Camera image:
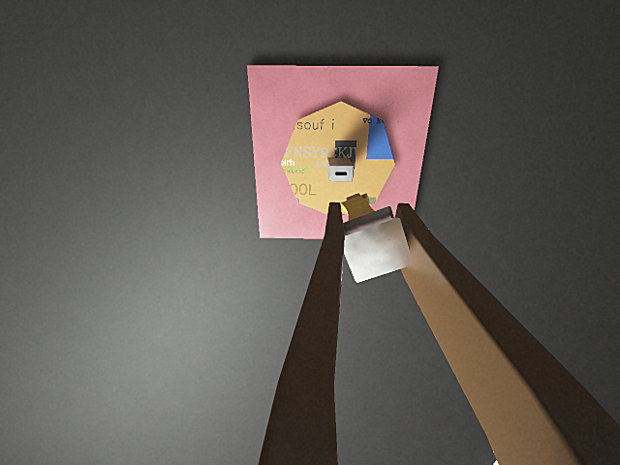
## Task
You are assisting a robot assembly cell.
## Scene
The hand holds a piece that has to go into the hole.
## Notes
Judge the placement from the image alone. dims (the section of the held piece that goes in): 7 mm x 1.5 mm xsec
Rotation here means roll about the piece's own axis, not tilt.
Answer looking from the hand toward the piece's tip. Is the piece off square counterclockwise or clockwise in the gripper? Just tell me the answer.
Counterclockwise
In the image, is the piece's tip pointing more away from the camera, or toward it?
Away
